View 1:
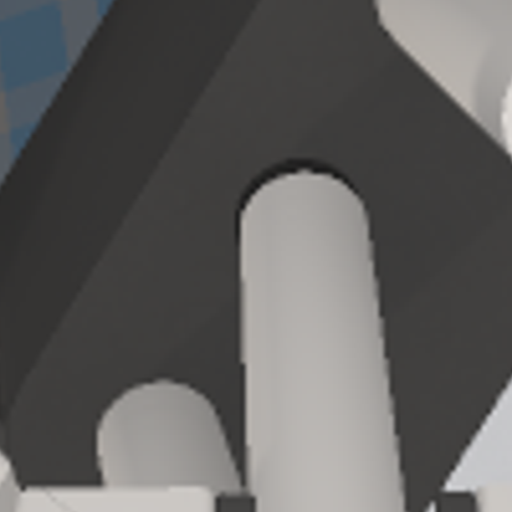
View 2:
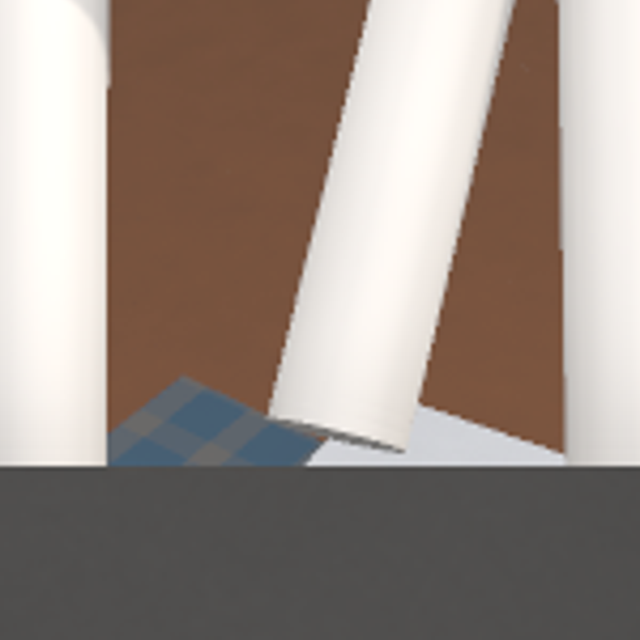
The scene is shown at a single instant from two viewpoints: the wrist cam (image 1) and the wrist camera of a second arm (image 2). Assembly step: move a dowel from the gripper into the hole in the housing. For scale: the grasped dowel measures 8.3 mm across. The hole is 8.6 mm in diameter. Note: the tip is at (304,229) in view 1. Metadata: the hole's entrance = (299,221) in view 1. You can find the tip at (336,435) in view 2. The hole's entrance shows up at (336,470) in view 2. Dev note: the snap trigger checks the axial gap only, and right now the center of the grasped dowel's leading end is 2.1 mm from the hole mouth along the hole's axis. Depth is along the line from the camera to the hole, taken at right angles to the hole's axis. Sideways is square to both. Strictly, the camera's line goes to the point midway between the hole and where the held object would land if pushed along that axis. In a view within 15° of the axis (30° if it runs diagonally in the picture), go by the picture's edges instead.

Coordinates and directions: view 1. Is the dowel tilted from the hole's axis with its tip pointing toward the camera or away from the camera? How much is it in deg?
7° toward
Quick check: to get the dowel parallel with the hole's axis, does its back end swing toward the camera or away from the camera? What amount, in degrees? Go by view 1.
7° toward
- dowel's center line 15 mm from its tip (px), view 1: (313,349)
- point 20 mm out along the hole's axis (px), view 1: (353,315)
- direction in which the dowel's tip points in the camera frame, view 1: [-0.03, -0.38, 0.92]
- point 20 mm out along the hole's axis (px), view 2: (334,135)
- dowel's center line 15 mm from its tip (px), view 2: (395,191)
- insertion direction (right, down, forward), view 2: [0.00, 1.00, -0.09]
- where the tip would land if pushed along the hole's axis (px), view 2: (336,470)
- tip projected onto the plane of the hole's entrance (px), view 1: (299,220)
